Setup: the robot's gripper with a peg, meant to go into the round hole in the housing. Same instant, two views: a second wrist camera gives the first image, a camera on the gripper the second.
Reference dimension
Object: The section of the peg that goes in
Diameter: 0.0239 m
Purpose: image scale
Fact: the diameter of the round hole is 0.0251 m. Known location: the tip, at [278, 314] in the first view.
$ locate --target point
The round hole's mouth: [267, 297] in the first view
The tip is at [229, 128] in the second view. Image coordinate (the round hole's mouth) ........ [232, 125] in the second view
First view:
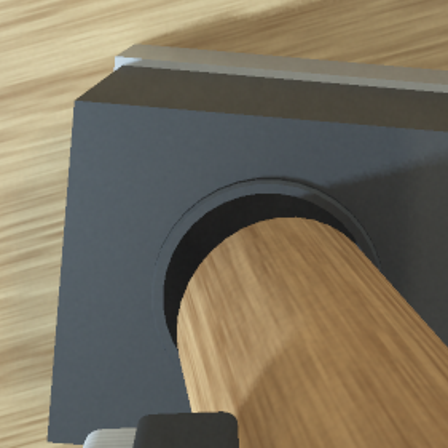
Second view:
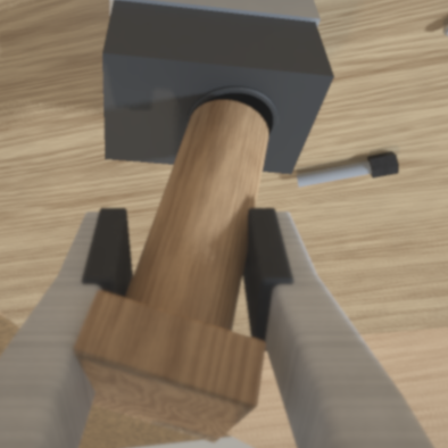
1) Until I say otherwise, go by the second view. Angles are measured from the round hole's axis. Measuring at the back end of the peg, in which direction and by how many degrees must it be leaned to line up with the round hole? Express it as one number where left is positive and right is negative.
-14°

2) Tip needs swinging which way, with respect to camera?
Toward the camera.

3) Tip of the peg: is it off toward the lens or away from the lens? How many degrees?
Away from the lens, 2°

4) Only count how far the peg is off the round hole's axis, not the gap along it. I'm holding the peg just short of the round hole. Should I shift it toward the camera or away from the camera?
I should shift it away from the camera.
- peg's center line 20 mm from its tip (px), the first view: [326, 408]
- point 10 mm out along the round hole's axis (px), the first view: [265, 337]
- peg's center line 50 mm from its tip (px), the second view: [189, 271]
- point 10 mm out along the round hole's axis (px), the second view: [234, 148]
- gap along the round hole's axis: 2.6 mm
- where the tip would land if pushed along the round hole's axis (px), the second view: [228, 122]
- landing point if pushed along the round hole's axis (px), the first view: [278, 304]
